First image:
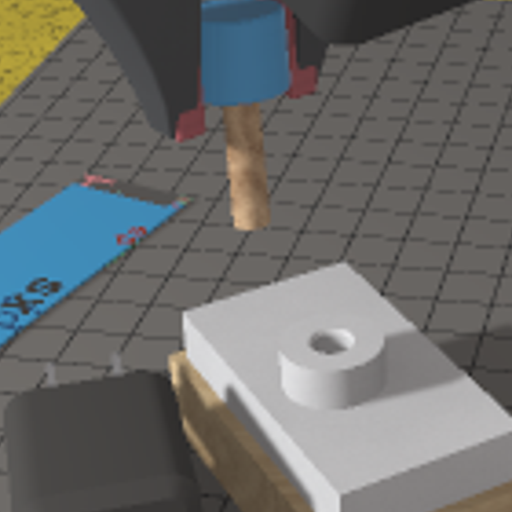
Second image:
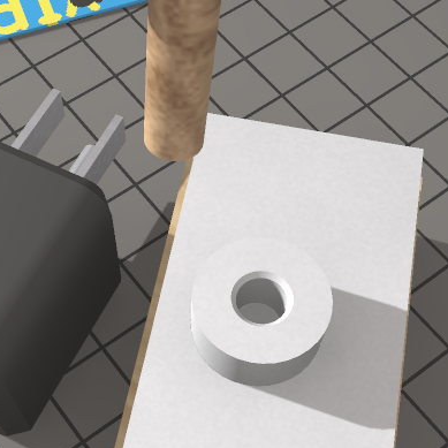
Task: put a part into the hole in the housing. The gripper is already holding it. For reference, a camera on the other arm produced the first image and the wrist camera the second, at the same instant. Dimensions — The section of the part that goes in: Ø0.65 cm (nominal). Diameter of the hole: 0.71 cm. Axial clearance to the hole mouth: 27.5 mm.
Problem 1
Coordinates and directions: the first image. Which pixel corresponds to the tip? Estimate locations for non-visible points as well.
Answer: (252, 222)

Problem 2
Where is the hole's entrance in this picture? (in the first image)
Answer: (331, 340)

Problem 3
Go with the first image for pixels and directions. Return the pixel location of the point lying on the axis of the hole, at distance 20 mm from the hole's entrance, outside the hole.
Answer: (326, 246)

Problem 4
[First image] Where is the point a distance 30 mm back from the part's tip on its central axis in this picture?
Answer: (236, 58)

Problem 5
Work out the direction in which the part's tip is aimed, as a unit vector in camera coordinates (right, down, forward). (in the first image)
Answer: [0.07, 0.95, 0.30]

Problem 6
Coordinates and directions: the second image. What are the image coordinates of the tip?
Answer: (173, 138)

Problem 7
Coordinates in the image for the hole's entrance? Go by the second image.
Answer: (262, 298)

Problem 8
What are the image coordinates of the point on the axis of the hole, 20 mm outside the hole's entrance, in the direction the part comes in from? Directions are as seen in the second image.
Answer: (279, 218)

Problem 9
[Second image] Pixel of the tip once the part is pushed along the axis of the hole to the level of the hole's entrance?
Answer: (175, 265)

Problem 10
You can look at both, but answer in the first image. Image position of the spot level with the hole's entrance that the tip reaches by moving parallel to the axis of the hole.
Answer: (263, 354)

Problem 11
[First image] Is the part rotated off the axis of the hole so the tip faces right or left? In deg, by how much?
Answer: right, 1°

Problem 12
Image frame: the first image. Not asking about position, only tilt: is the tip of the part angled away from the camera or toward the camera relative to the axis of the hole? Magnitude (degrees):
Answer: toward, 8°

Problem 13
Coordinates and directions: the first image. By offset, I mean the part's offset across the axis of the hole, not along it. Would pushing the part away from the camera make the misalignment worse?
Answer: No

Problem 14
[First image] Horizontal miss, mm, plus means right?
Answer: -12.7 mm

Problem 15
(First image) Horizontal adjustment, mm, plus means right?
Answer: 12.7 mm

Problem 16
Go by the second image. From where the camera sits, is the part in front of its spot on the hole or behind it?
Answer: behind
